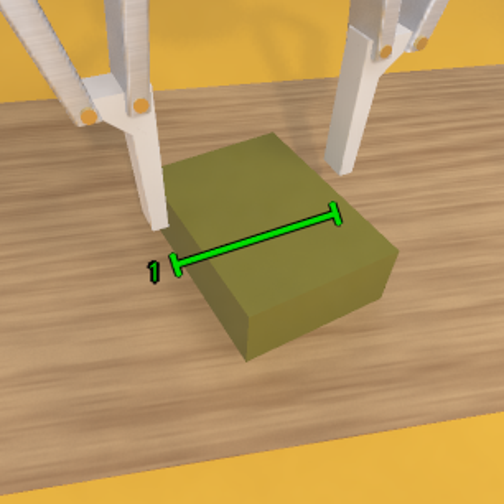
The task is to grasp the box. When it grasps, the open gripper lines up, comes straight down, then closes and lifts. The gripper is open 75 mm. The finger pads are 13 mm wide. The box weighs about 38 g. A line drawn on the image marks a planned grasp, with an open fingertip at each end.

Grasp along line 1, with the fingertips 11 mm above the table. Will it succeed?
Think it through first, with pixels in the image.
Open fingertips: (175, 264) and (335, 213)
Way in: clear.
The fingers overlap it by 17 mm from their tips.
Width at the pads: 63 mm
Once gripped, the pads press on it head-on.
Weight: about 38 g
Center of mass: (261, 233), 1 mm horizontally from the middle of where it's gripped
The pads can hold that.
Answer: Yes.
